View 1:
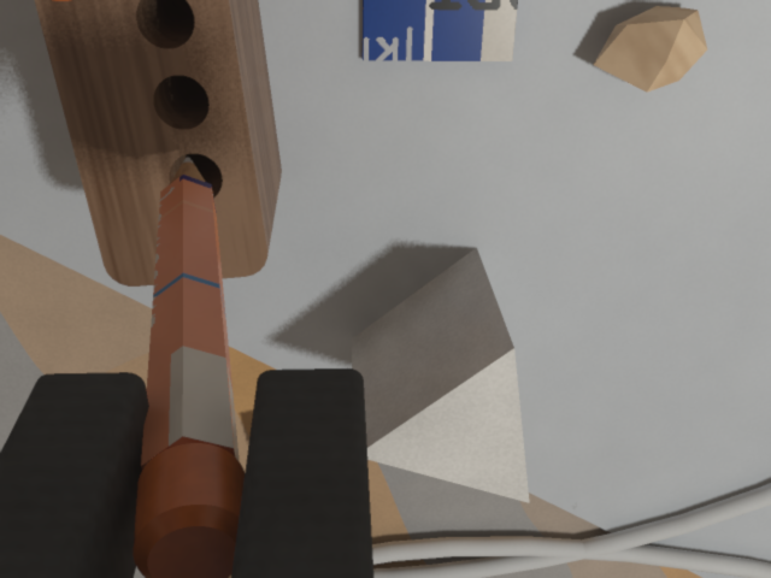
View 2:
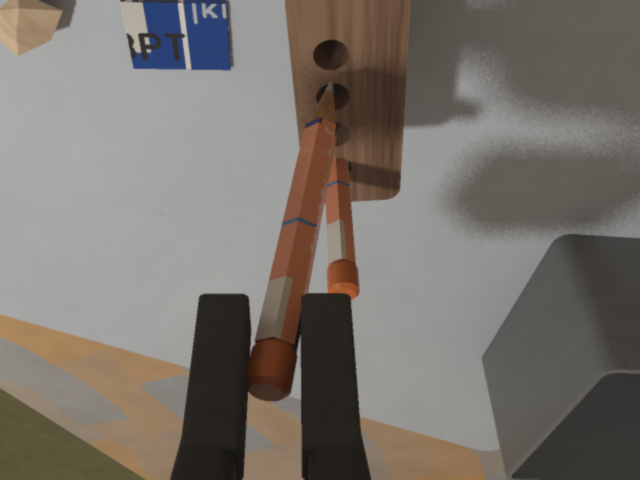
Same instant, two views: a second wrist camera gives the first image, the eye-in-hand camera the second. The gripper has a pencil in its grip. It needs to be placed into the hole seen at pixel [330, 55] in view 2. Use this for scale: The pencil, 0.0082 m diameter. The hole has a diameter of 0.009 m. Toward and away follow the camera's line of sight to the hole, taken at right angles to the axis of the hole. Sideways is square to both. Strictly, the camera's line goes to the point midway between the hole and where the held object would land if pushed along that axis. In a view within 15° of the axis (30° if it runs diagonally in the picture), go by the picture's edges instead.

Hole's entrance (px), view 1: (195, 178)
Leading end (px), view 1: (187, 159)
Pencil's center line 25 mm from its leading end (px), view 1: (188, 218)
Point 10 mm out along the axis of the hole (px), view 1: (186, 200)
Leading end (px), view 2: (331, 83)
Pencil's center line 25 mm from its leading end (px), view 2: (317, 149)
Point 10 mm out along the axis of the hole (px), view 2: (332, 79)
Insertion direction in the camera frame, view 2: [-0.01, -0.76, 0.65]
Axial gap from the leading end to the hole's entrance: 4.7 mm
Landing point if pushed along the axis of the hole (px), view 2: (330, 71)
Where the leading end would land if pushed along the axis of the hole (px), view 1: (192, 150)
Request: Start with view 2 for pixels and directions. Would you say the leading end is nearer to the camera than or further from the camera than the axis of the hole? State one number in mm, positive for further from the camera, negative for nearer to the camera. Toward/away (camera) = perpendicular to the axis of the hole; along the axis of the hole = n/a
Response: +5.0
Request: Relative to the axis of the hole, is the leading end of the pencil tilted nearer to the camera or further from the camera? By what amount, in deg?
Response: 1.0° further
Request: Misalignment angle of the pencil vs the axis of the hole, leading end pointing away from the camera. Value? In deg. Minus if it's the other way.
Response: +1.0
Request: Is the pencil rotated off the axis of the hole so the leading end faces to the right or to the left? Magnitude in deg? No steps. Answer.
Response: 9.3° right
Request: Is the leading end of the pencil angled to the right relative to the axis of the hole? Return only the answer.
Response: Yes
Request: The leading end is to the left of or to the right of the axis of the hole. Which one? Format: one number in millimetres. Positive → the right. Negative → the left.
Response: -0.4
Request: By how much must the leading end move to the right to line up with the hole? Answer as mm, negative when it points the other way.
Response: +0.4
